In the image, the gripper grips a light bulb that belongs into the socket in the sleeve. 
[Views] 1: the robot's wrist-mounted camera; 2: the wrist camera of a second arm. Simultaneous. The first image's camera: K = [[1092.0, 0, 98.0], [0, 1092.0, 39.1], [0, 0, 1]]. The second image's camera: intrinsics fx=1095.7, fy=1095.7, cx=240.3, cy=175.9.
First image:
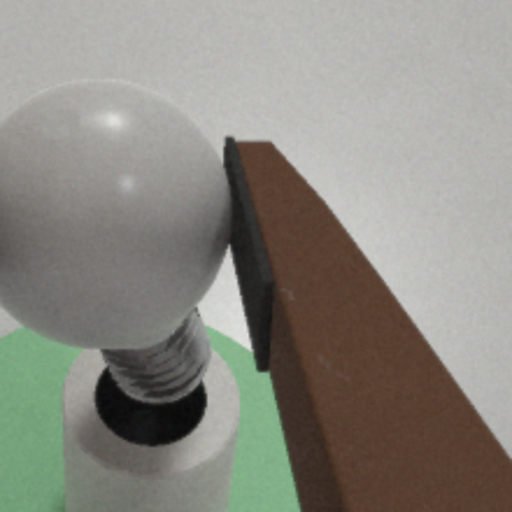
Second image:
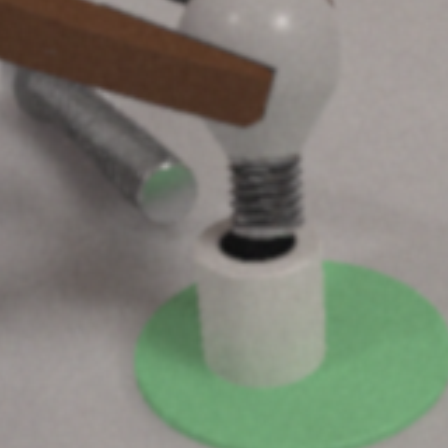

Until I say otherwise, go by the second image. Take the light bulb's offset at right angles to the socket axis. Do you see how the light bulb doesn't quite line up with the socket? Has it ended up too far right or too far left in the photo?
It's ended up too far right.

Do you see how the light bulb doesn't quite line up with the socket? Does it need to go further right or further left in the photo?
It needs to go further left.

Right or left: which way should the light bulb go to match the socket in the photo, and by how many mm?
Left, 2.1 mm

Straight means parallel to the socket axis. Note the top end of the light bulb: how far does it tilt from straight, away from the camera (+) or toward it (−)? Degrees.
16°

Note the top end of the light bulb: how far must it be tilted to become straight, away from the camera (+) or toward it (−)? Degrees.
-16°

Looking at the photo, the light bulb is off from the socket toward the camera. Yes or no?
Yes

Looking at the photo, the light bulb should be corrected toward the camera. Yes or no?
No

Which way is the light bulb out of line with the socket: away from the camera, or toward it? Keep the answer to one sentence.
It is out of line toward the camera.
